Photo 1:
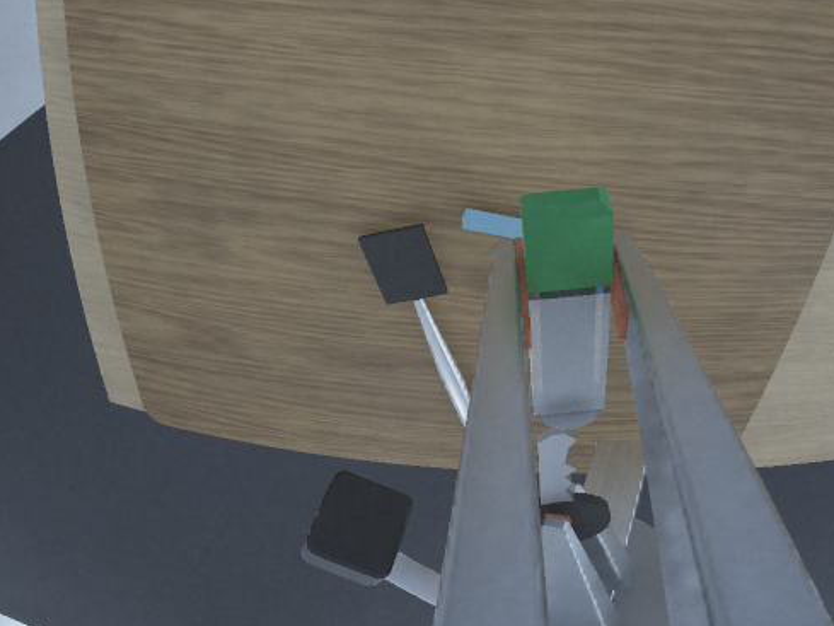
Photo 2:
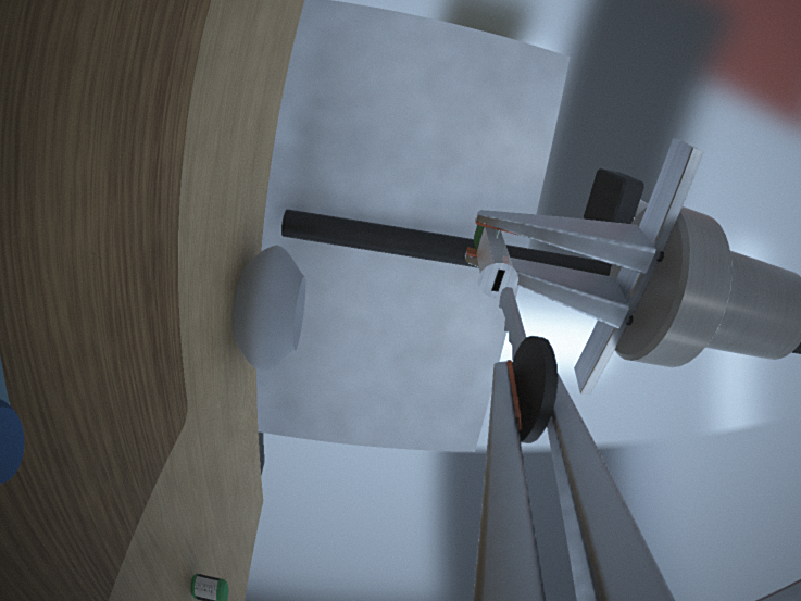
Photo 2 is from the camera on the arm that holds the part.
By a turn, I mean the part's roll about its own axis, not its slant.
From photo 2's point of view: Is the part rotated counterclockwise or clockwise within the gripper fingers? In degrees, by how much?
21° clockwise
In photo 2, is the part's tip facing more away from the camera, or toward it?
Away
